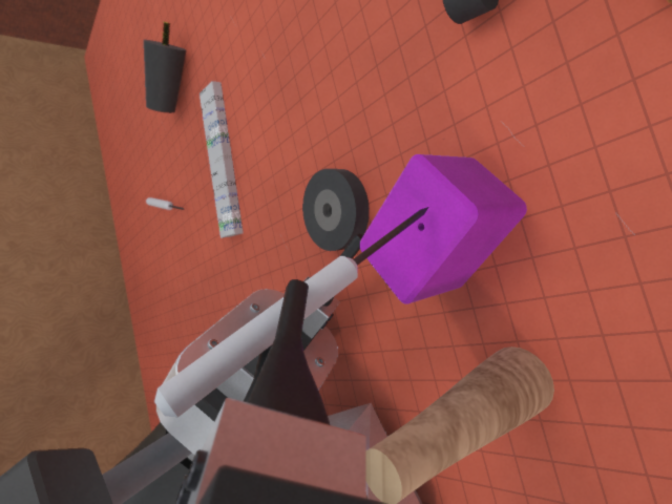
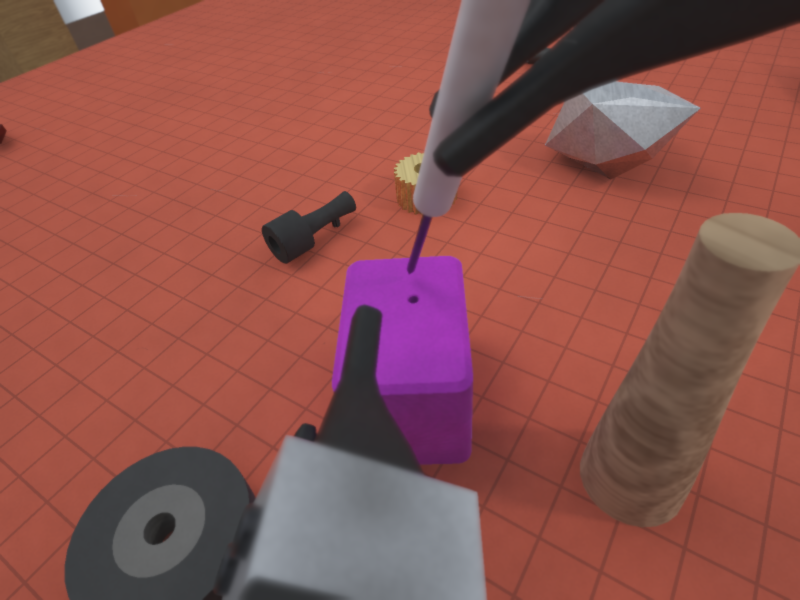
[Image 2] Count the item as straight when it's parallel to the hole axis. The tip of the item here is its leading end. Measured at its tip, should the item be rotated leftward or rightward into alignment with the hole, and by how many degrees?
Rightward, 10°
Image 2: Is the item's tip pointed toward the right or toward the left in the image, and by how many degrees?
Toward the left, 10°
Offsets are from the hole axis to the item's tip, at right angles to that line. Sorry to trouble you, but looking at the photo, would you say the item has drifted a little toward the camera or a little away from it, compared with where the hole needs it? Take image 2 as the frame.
away
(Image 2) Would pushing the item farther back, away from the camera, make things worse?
Yes
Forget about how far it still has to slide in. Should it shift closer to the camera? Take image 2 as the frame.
Yes
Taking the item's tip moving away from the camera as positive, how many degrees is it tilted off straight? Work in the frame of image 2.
24°
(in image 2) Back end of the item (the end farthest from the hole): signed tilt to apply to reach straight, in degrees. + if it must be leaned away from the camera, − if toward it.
24°
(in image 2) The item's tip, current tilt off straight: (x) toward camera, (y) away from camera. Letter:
y
